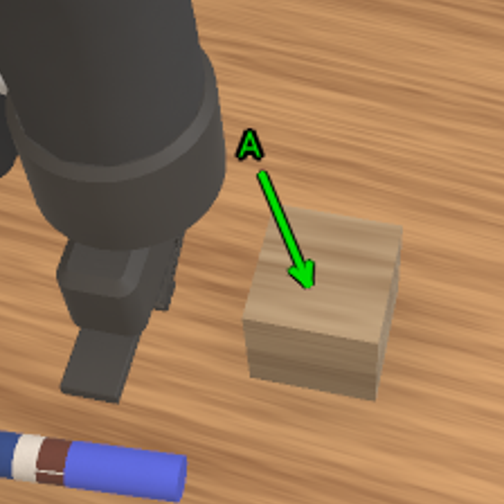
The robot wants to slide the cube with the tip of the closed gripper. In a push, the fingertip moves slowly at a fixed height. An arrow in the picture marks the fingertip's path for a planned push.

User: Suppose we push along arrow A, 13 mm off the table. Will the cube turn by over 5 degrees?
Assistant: Yes.
